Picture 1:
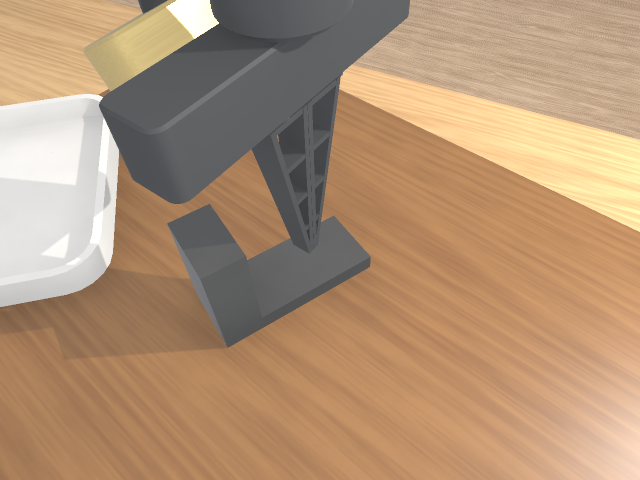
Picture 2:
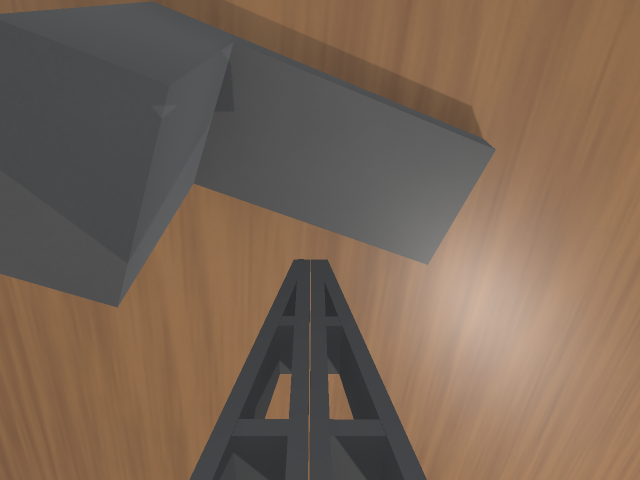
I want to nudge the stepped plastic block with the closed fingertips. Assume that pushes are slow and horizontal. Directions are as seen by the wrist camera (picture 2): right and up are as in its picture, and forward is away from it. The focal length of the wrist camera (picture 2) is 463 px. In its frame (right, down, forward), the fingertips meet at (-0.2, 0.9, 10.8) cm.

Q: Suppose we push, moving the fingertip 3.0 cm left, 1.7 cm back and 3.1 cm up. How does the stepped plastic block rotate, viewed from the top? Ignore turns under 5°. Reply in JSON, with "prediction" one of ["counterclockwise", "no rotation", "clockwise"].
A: {"prediction": "no rotation"}

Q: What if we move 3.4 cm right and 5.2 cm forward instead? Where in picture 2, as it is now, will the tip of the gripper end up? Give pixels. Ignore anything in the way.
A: (413, 266)

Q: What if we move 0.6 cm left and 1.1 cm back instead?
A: (278, 284)
